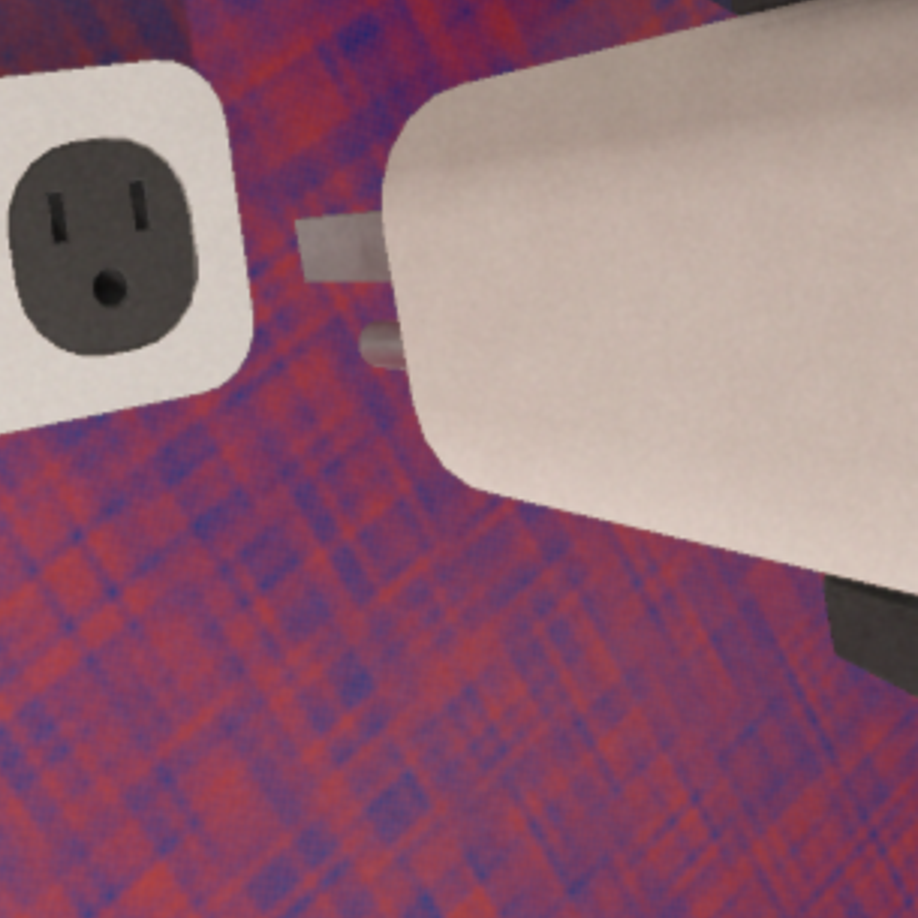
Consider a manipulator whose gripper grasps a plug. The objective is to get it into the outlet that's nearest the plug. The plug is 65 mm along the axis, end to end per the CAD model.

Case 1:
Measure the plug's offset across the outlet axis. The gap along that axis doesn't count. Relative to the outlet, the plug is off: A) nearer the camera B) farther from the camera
B

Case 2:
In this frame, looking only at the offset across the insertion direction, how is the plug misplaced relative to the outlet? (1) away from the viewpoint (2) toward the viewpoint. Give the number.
1

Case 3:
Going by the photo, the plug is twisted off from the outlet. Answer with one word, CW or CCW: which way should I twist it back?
CW

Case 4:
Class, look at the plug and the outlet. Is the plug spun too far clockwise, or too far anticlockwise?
anticlockwise

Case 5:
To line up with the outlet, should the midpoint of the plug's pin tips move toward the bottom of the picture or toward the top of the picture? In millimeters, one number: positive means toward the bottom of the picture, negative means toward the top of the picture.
-6.2

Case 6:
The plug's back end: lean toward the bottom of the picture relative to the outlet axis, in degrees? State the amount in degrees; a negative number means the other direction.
0

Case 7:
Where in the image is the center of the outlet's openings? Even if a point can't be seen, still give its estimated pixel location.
(105, 246)

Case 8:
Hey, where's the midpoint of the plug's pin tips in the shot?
(365, 287)

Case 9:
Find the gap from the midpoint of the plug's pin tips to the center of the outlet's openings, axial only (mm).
48.3

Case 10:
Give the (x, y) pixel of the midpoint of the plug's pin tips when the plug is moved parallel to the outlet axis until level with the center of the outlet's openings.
(154, 287)

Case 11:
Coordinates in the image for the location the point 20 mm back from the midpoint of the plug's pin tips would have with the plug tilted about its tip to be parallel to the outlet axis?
(514, 286)

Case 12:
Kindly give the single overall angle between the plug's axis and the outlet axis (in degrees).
1
